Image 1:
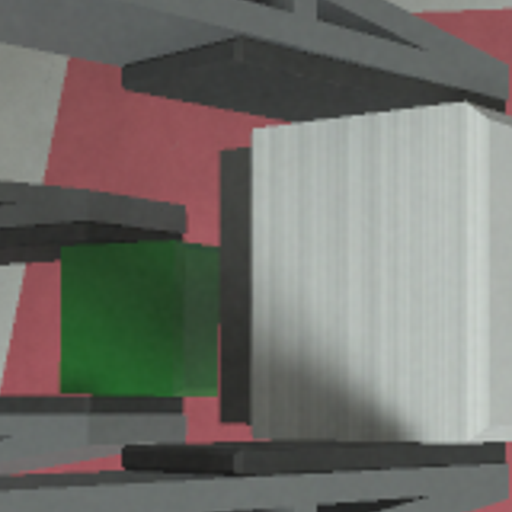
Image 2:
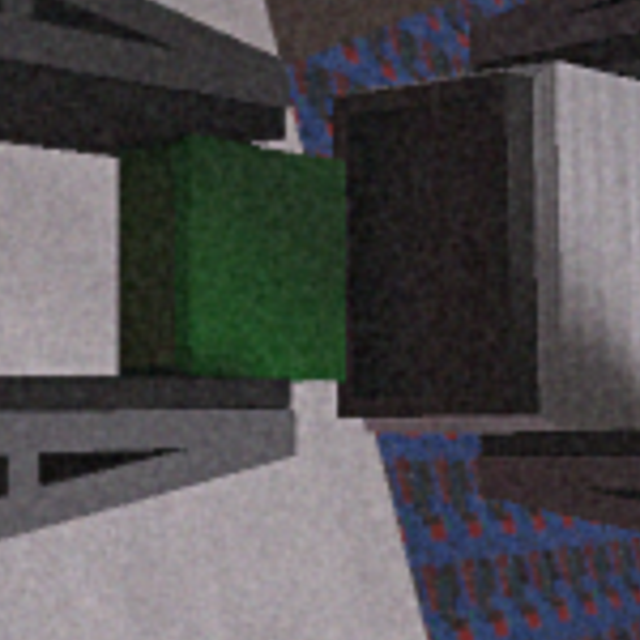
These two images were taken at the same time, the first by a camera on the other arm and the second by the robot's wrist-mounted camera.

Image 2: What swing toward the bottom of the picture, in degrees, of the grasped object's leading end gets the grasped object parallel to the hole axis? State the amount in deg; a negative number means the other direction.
-1.1
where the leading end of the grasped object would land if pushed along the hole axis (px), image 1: (285, 316)
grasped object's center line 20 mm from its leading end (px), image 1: (84, 321)
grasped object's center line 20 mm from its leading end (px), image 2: (154, 258)
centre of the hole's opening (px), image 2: (418, 250)
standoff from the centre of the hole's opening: 13 mm
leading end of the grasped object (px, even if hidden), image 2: (315, 274)
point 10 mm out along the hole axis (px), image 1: (211, 296)
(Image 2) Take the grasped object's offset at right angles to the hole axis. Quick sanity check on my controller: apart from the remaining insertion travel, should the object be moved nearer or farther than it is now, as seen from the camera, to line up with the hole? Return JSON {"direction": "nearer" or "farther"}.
{"direction": "nearer"}
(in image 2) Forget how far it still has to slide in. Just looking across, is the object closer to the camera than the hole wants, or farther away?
farther away
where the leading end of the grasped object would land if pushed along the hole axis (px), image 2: (405, 281)
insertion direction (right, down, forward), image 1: [0.85, 0.00, -0.53]
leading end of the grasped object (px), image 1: (201, 319)
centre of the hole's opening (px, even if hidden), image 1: (276, 292)
